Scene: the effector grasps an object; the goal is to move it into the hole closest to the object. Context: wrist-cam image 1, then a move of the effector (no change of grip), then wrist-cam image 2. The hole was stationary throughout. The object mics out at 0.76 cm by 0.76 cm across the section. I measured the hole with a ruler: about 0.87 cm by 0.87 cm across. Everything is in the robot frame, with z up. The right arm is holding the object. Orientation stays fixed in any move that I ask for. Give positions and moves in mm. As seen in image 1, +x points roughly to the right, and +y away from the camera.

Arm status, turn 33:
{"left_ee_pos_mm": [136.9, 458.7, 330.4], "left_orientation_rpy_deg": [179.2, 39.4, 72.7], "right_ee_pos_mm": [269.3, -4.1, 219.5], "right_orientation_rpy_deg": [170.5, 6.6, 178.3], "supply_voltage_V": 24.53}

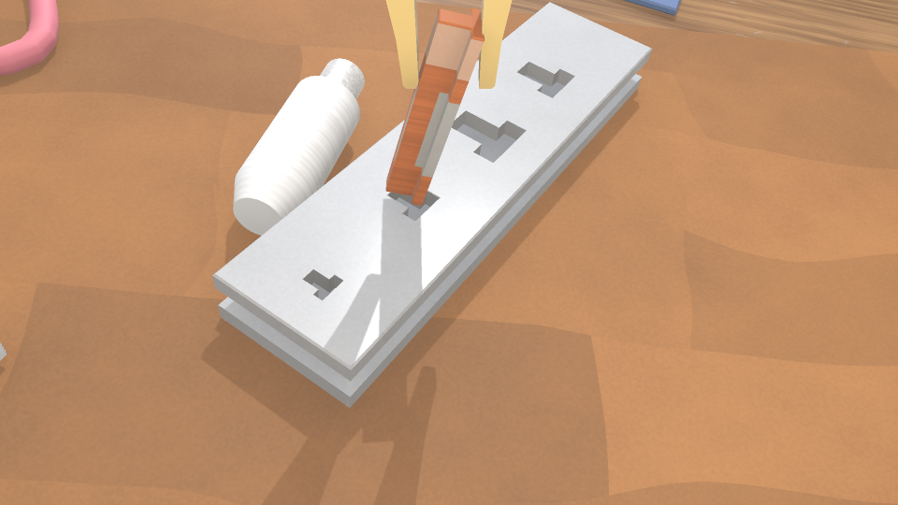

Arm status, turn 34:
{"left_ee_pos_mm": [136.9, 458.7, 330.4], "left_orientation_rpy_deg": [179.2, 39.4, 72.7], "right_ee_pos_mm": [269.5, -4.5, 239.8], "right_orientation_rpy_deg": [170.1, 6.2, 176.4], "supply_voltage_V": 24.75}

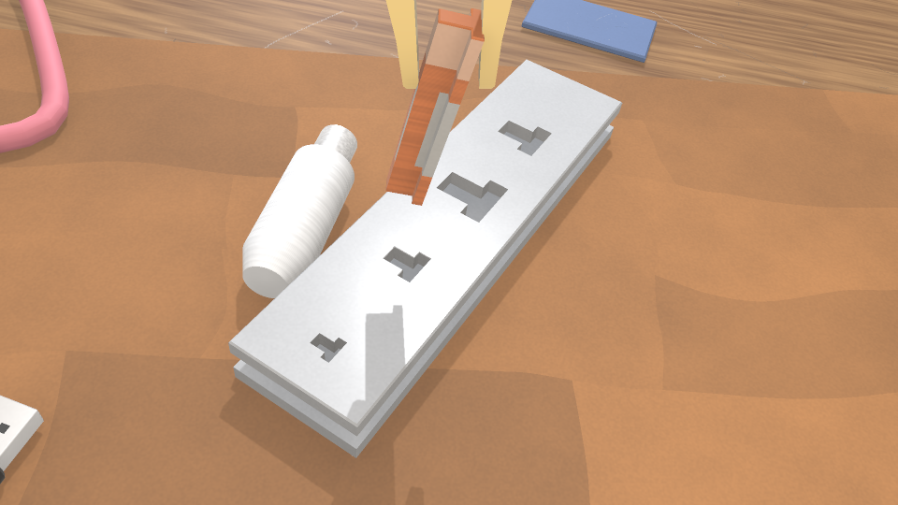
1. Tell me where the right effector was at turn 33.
[269.3, -4.1, 219.5]

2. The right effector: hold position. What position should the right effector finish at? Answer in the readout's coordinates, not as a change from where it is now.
[269.5, -4.5, 239.8]
